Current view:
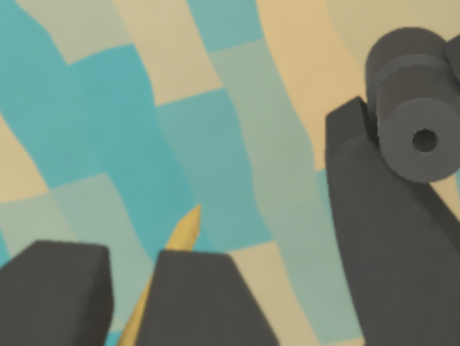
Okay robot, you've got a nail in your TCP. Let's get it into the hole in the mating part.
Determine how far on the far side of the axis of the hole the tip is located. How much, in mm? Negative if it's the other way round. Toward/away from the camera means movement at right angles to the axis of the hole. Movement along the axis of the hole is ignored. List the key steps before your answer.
Tip at (199, 205), hole at (425, 142)
Gap along the axis ≈ 23.3 mm
Pushed straight in, it lands at (229, 105)
Its miss has a component of 24.5 px toward the camera
Scale that way ≈ 6.43 px/mm
Offset = 24.5 / 6.43 = 3.8 mm
So: -3.8

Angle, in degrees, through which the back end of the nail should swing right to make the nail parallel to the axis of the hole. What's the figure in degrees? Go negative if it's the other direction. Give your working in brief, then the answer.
Tip at (199, 205)
10 mm back along its center line: (168, 269)
If it were straight, that would be at (181, 266)
The difference has a component of 13.0 px left
At about 9.67 px/mm, that's 13.0 / 9.67 = 1.3 mm
Its back end leans asin(1.3 / 10) = 7° that way, so its tip points right
So: 7
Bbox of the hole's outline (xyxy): [413, 130, 437, 153]
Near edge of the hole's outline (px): (426, 130)
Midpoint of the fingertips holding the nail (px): (137, 279)
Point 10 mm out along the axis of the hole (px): (433, 183)
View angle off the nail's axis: 41°
